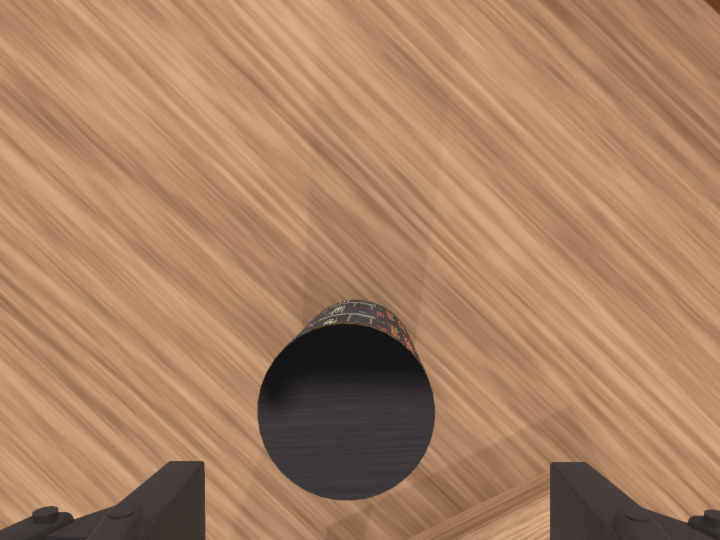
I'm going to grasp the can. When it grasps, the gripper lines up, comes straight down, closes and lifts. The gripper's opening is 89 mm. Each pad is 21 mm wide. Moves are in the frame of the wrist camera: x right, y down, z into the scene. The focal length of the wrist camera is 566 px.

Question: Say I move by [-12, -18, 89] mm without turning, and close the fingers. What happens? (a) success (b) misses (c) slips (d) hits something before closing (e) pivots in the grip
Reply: a

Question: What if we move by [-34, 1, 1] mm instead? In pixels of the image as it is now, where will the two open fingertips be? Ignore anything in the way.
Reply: [75, 504] and [415, 506]

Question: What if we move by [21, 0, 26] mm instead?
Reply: [295, 466] and [589, 467]
